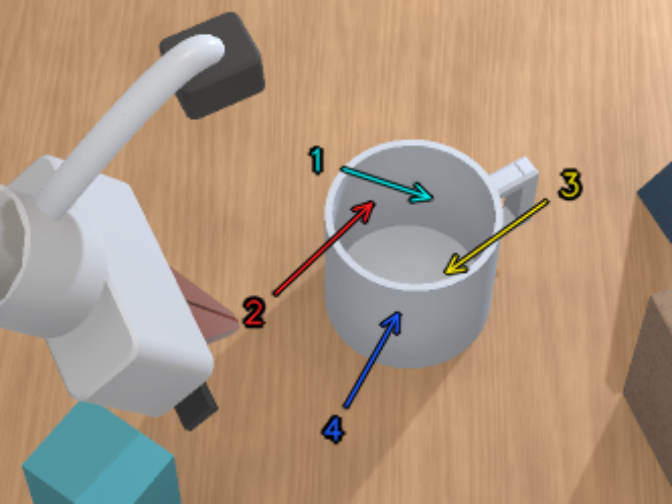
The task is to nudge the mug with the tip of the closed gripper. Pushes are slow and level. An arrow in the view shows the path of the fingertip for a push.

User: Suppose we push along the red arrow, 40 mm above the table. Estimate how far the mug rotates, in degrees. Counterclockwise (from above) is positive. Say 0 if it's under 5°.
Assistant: -29
